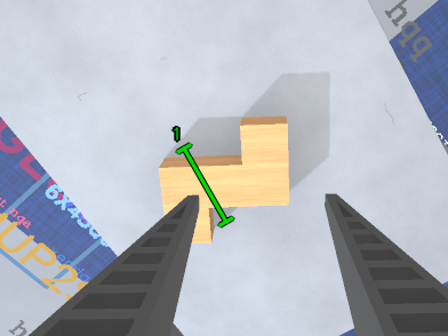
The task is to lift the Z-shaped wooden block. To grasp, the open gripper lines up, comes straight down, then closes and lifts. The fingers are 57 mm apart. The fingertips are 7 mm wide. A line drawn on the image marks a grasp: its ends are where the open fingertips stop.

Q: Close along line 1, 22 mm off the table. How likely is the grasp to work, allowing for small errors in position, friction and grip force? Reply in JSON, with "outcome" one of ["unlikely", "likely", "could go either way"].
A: {"outcome": "unlikely"}
